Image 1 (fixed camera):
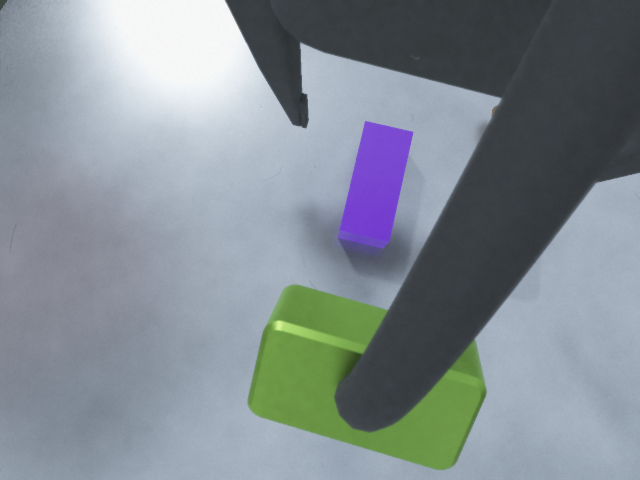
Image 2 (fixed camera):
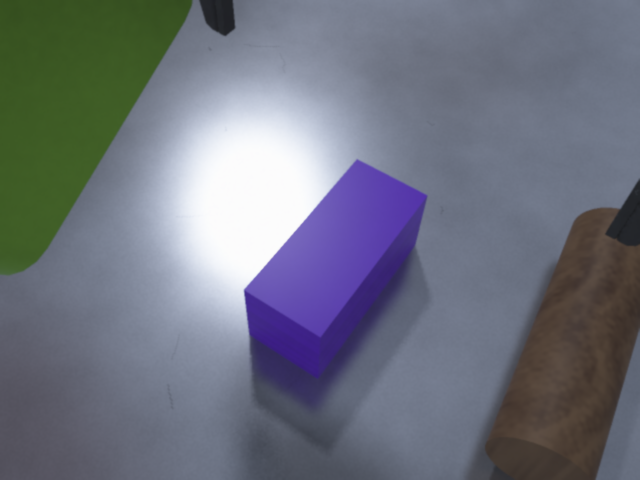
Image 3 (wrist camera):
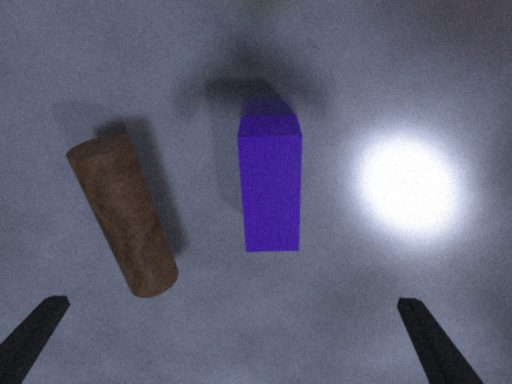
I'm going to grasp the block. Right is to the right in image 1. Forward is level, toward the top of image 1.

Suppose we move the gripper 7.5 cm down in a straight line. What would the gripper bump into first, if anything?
The rod
